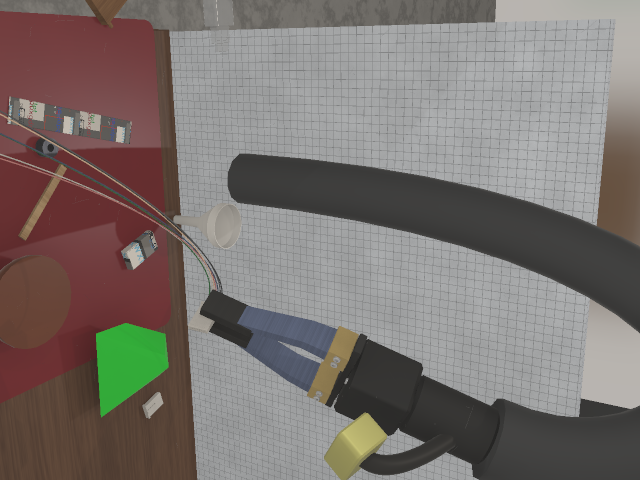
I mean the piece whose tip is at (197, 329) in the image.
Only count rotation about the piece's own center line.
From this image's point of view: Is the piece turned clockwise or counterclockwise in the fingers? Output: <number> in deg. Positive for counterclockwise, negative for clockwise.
+19
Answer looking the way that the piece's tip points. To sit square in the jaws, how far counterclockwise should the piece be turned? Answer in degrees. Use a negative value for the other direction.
+19
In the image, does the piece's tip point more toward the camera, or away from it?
Toward
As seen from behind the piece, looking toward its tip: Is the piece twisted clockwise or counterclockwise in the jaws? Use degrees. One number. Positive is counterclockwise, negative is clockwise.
-19
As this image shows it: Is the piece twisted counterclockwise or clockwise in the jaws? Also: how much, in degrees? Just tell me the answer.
Counterclockwise, 19 degrees
